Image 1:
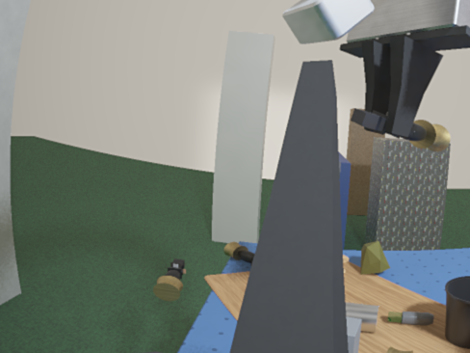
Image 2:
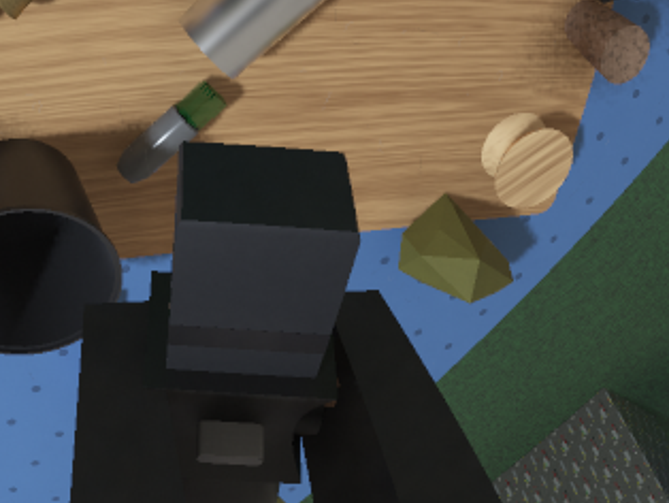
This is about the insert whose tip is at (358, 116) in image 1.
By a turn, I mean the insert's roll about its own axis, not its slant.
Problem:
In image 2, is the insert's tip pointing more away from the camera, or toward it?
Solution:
Toward
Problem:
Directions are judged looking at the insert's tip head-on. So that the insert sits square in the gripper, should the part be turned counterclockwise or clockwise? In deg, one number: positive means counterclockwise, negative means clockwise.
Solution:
11
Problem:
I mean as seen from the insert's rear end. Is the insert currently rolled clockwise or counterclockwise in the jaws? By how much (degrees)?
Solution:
11° counterclockwise
